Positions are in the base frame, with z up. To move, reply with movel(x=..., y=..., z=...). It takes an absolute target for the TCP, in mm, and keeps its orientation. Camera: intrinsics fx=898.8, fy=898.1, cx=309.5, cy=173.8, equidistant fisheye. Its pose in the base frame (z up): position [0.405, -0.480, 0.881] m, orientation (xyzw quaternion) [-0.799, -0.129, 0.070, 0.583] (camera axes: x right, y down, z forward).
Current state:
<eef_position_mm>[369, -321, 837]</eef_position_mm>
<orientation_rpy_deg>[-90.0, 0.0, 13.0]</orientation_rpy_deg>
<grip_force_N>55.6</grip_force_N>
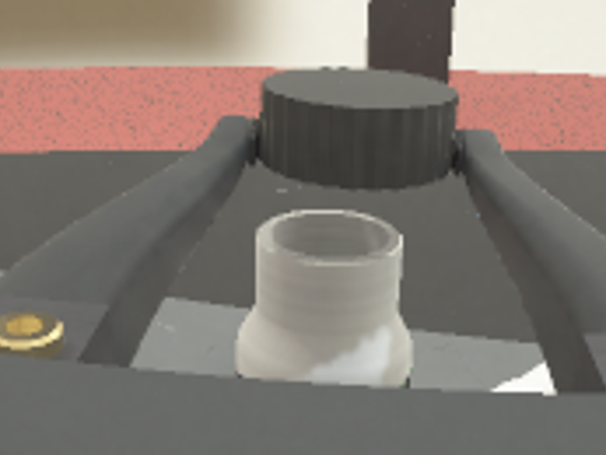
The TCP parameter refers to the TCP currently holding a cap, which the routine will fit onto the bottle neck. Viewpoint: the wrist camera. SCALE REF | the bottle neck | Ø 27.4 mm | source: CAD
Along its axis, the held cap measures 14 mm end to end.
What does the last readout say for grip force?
55.6 N
